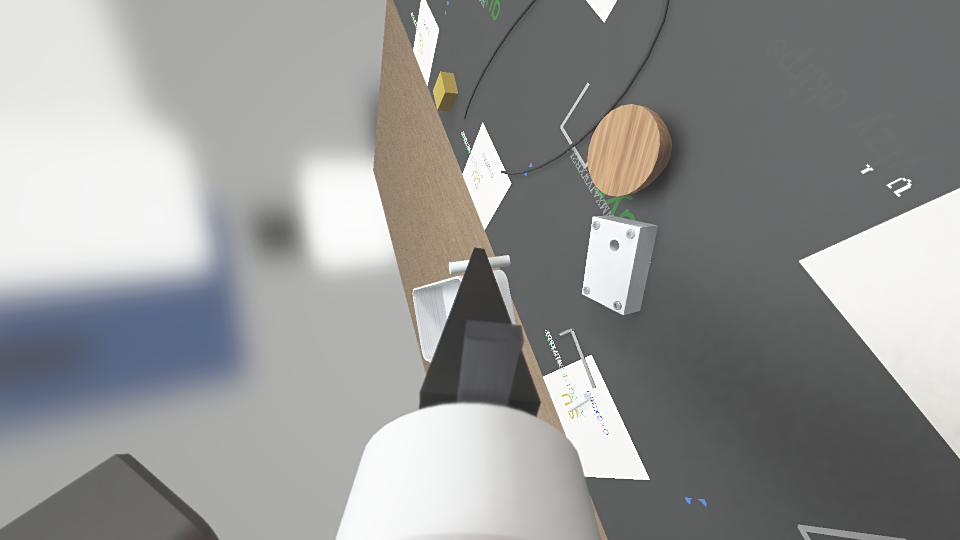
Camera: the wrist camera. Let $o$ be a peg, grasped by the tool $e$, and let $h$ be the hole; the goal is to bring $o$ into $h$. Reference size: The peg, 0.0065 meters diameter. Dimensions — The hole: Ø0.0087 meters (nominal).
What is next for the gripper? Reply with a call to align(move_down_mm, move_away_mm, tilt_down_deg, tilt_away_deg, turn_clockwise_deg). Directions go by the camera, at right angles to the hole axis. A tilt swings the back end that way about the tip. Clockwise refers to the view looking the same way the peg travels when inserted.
align(-0.1, 0.3, 1, -15, 0)
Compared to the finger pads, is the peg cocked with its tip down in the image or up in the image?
up
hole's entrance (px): (614, 245)
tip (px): (508, 260)
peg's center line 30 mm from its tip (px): (458, 267)
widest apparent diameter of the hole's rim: 12 px
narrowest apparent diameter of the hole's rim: 10 px
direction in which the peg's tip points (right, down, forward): [0.98, -0.13, 0.17]
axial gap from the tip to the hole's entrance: 87.7 mm
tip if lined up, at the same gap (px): (508, 260)
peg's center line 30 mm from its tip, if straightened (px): (462, 267)
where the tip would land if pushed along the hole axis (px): (614, 245)
